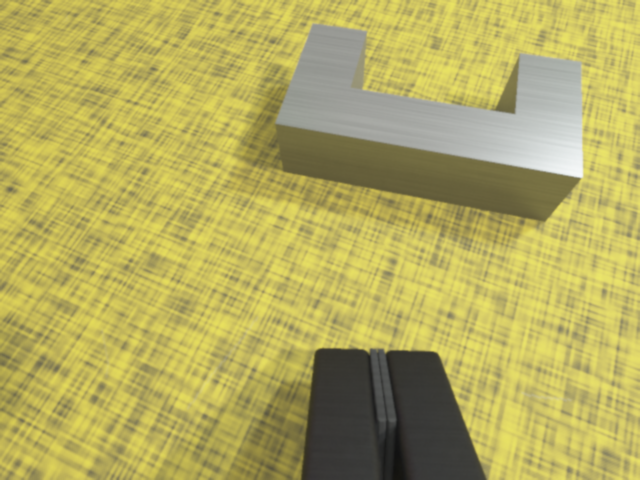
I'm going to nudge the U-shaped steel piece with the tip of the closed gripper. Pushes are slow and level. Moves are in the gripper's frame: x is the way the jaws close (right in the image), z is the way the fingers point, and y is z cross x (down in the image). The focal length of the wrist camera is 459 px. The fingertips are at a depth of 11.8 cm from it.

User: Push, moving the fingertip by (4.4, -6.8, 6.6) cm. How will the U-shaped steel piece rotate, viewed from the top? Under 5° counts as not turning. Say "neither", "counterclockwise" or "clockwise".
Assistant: counterclockwise

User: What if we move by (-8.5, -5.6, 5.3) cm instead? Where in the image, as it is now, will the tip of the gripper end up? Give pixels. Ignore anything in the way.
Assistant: (119, 134)
